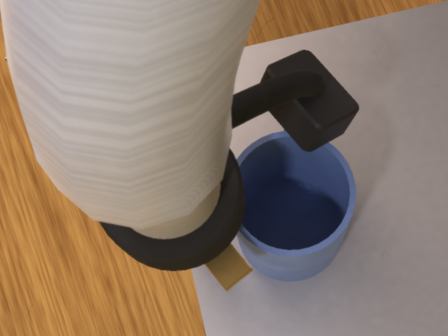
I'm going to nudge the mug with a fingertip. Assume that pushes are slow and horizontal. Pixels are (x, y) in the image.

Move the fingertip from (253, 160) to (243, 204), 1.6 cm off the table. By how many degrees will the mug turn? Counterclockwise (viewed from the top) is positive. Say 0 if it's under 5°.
33
